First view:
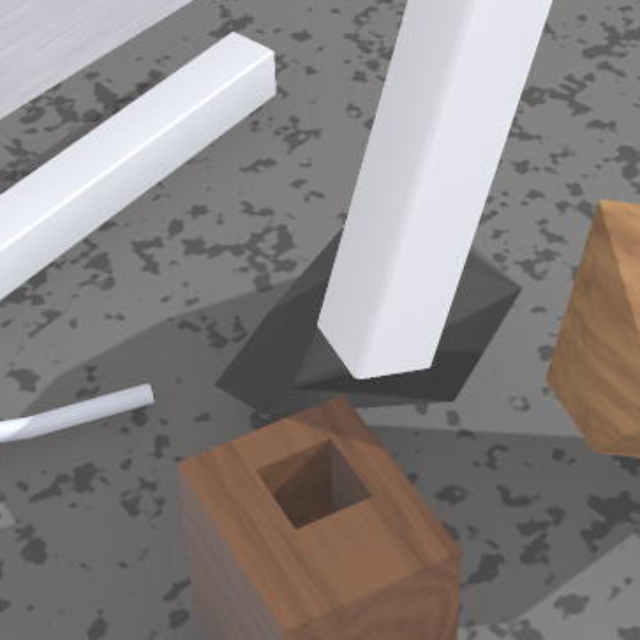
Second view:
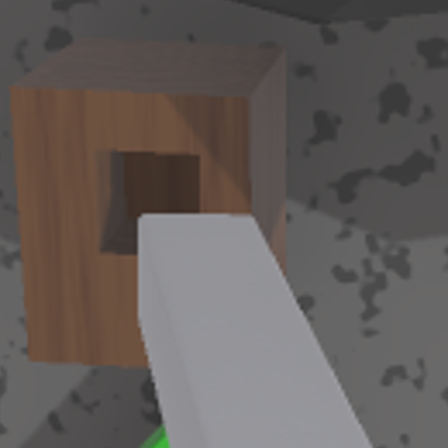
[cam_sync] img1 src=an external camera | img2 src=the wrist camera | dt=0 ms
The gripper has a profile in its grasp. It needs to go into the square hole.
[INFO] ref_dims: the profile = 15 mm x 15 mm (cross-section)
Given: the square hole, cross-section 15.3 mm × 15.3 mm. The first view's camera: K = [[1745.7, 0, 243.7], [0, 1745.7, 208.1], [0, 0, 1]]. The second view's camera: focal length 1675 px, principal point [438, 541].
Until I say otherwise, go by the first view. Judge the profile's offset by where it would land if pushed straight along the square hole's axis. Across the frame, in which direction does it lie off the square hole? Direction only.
right
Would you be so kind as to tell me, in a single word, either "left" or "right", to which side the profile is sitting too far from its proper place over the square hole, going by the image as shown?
right
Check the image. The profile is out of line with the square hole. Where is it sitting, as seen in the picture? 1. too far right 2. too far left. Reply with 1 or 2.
1
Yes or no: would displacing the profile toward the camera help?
Yes
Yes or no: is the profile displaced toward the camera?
No
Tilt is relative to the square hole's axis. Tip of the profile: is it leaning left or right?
Left.
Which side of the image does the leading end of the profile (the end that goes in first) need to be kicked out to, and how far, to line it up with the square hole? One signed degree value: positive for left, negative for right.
-14°
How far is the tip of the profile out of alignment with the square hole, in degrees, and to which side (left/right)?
14 degrees, left
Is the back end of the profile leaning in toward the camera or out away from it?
away
